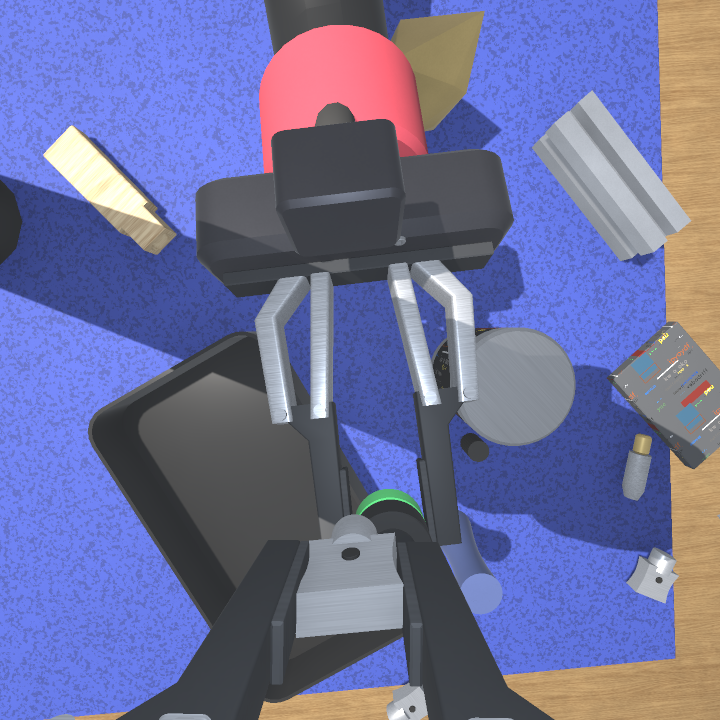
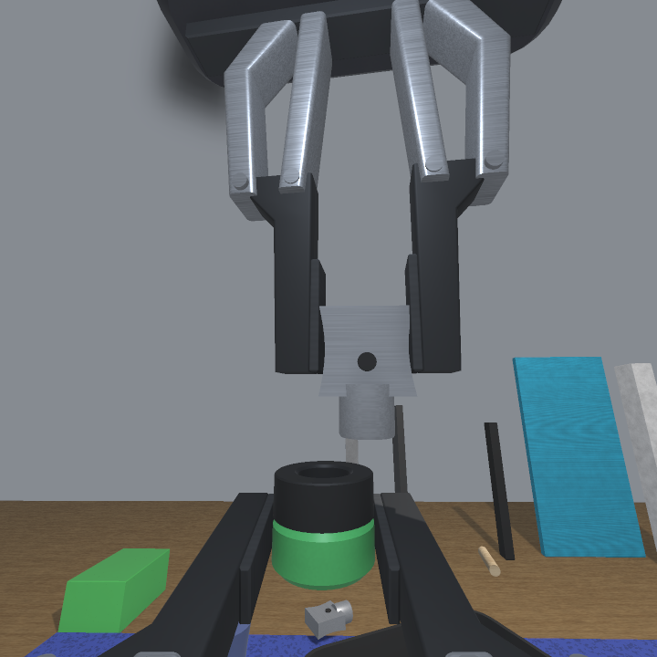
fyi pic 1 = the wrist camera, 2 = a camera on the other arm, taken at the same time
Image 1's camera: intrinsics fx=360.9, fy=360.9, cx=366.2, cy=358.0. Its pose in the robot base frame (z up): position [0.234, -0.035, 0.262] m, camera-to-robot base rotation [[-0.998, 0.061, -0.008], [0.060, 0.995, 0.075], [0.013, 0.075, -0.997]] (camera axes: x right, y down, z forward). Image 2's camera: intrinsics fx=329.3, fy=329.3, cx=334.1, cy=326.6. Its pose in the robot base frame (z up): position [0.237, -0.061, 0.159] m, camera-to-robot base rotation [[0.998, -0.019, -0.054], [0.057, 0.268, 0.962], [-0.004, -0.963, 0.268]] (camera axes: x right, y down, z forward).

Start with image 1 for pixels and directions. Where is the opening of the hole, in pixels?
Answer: (393, 553)
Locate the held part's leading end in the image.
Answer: (354, 536)
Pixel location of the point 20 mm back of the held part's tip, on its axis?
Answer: (352, 574)
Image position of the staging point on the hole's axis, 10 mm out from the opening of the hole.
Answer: (395, 570)
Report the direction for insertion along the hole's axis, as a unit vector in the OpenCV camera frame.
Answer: [0.00, 0.00, 1.00]
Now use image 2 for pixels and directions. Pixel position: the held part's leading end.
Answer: (367, 436)
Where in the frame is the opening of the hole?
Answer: (324, 470)
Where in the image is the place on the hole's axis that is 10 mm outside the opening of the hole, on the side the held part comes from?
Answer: (324, 434)
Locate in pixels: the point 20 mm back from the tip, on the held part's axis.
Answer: (365, 358)
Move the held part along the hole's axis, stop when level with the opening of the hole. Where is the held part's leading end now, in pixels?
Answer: (367, 482)
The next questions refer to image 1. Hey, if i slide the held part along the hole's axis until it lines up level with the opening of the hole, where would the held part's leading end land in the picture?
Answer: (355, 520)
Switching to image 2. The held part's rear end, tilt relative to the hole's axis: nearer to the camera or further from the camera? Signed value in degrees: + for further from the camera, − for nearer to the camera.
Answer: 0.0
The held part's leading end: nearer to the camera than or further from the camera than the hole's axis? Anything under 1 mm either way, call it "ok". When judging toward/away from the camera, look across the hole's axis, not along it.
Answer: nearer
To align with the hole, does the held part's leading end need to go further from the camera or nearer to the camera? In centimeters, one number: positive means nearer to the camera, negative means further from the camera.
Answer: -1.22
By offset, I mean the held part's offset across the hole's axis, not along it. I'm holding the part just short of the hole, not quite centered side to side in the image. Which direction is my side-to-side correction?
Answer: Leftward.
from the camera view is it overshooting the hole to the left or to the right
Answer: to the right
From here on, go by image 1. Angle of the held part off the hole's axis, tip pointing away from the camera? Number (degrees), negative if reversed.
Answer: 0.0
